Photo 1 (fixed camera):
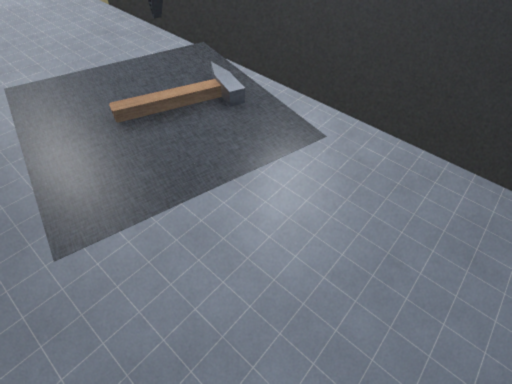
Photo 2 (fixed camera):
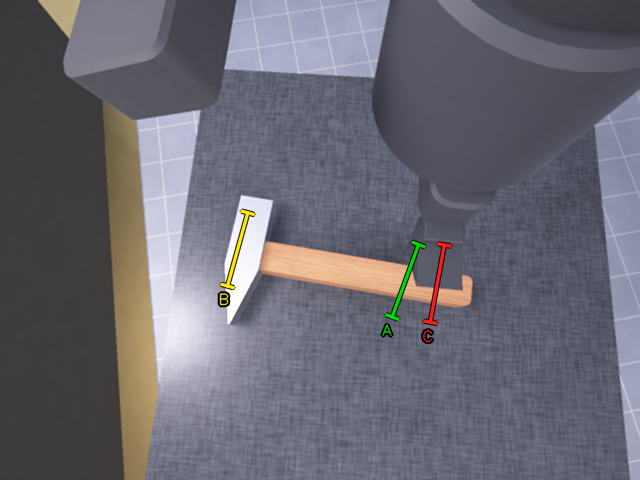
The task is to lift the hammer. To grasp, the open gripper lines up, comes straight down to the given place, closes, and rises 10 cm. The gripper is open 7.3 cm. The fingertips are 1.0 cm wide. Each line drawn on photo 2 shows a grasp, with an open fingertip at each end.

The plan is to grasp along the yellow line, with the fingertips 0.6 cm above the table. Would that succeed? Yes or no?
No
